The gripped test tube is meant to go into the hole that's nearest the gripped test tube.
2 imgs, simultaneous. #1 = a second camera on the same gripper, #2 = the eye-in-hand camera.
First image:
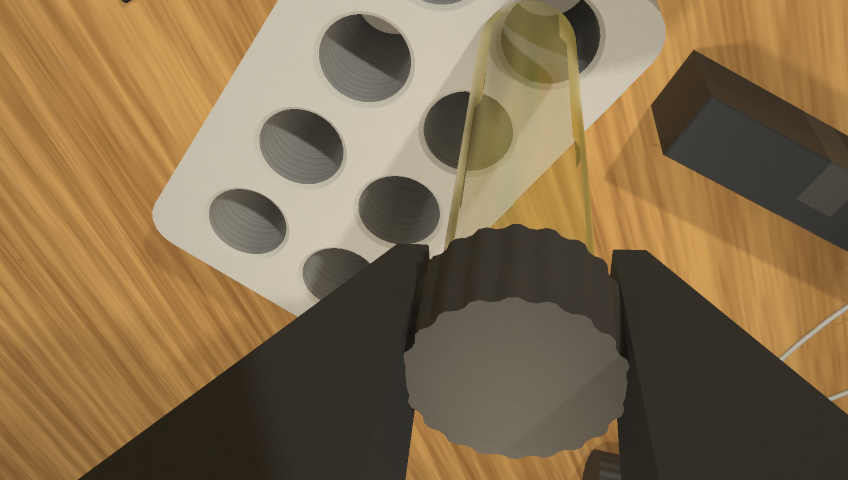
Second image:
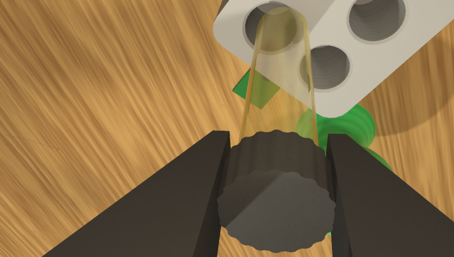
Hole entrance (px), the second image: x=270, y=29
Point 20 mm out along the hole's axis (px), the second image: x=268, y=48
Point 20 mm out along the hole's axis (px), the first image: x=550, y=75
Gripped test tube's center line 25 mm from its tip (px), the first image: x=525, y=93

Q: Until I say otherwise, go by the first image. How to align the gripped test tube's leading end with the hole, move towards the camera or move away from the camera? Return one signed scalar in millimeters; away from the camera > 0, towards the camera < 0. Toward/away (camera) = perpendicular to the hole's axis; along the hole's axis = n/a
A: -0.2

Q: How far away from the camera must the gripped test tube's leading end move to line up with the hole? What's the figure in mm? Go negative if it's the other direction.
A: -0.2
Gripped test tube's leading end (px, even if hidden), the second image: x=282, y=31
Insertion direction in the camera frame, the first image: [0.12, -0.58, 0.80]
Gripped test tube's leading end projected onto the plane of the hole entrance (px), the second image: x=282, y=28
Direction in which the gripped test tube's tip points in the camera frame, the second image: [0.12, -0.58, 0.80]
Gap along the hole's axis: 3.1 mm
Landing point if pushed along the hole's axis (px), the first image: x=527, y=41
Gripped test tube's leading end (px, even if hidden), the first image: x=526, y=46
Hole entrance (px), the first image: x=550, y=40
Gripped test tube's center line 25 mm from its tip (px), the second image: x=281, y=56
